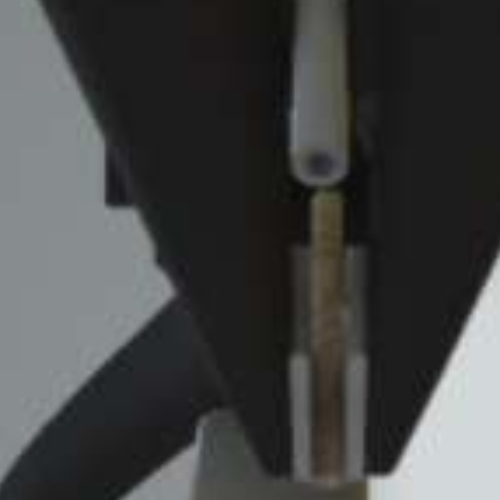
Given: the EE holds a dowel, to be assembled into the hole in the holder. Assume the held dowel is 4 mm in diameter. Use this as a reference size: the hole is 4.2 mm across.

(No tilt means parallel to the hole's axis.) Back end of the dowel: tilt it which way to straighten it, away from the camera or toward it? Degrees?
Toward the camera, 8°
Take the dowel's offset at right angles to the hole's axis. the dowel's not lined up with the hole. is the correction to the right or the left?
to the left
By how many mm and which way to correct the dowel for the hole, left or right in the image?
1.2 mm left
